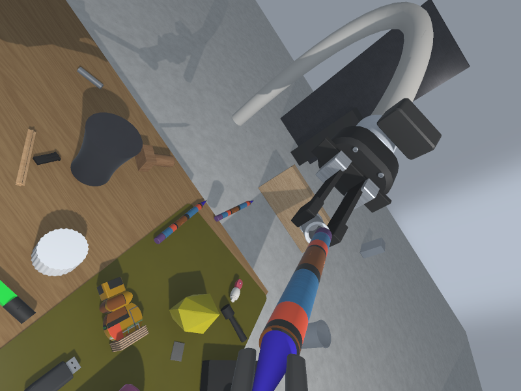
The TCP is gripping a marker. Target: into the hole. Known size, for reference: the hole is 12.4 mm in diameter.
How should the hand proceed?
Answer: Tilt the marker's back end 15° to the right and 2° toward the top of the picture, pivoting on its leading end. Move the marker 3.6 mm to the left and 0.6 mm toward the bottom of the picture. Then slide it straight in.
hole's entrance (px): [317, 234]
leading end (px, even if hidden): [323, 235]
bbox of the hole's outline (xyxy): [308, 226, 325, 242]
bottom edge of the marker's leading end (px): [323, 241]
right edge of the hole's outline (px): [325, 234]
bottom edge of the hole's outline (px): [317, 242]
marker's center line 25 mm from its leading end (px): [319, 245]
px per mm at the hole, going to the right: 1.4
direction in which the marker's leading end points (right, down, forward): [0.34, -0.12, 0.93]
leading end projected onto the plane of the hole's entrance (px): [322, 233]
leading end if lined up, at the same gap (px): [318, 235]
